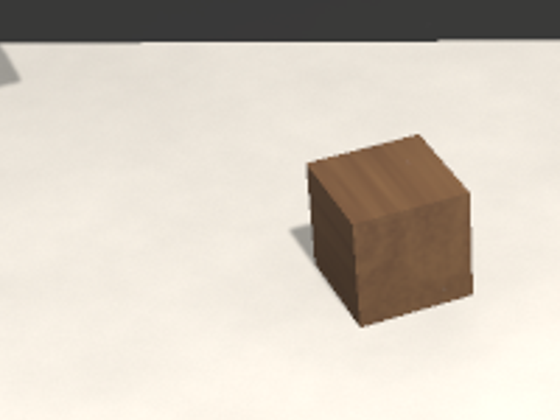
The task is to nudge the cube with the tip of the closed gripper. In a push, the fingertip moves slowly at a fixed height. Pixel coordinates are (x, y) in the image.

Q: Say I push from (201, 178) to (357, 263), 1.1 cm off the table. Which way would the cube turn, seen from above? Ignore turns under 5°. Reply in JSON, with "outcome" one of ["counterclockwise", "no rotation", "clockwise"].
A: {"outcome": "counterclockwise"}

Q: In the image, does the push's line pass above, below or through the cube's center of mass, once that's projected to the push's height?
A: Below it

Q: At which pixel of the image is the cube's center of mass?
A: (390, 229)

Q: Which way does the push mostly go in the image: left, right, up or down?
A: right
